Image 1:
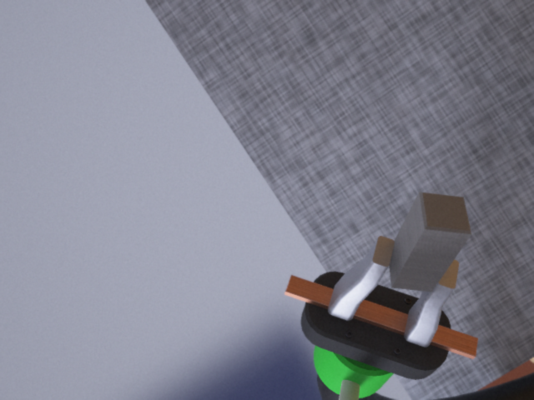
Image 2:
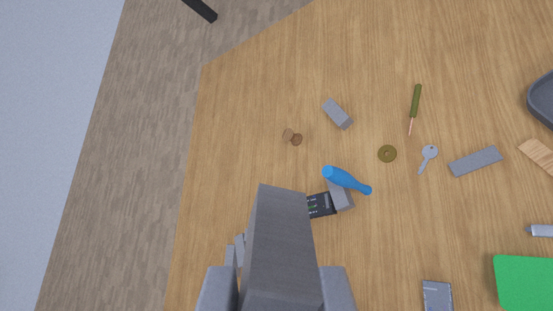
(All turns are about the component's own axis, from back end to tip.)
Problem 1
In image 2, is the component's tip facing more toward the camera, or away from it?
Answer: away

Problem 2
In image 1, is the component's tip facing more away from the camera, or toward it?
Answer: toward

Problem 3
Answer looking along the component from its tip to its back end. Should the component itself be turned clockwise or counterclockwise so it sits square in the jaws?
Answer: clockwise
